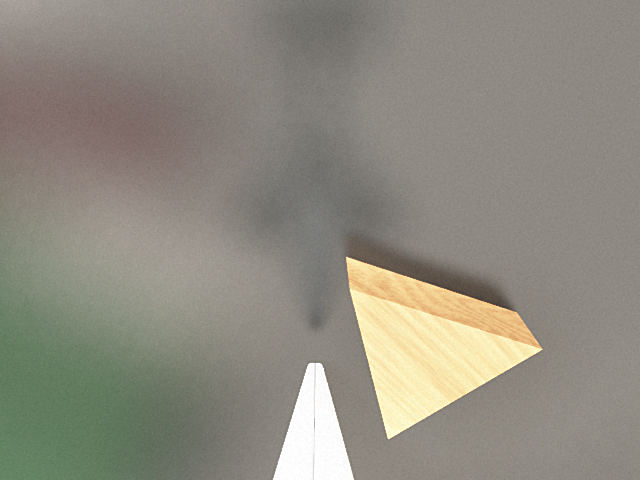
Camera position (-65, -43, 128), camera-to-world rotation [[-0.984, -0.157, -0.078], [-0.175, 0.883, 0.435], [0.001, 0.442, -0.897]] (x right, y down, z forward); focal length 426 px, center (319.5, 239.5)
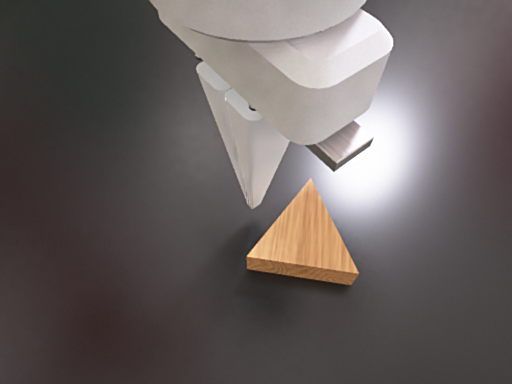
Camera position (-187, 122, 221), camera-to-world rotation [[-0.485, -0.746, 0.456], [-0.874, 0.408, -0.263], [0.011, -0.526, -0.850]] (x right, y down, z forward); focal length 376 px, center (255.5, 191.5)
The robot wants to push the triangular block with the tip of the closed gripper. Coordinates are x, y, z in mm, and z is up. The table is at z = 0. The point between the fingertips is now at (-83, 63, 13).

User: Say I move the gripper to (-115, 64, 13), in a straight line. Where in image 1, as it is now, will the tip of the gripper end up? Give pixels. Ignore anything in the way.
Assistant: (402, 381)

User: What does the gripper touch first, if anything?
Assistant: The triangular block
